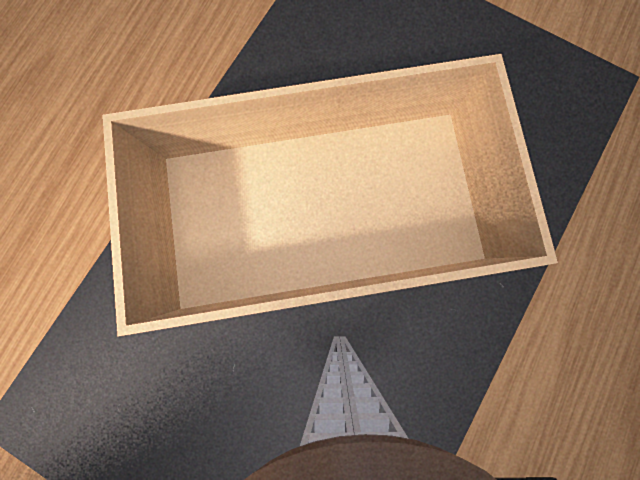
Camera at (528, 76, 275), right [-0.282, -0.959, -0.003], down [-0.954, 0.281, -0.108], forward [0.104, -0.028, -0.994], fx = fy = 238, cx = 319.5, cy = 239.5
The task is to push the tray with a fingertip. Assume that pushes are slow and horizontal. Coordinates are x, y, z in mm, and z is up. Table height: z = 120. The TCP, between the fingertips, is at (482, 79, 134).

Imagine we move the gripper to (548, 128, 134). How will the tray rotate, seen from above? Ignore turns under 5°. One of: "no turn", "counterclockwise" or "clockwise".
clockwise

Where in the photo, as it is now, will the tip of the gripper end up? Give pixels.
(226, 256)

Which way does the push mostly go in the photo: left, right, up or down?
left

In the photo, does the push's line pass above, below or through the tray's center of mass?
Below it

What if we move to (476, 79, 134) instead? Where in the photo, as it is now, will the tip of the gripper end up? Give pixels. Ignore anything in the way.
(342, 355)
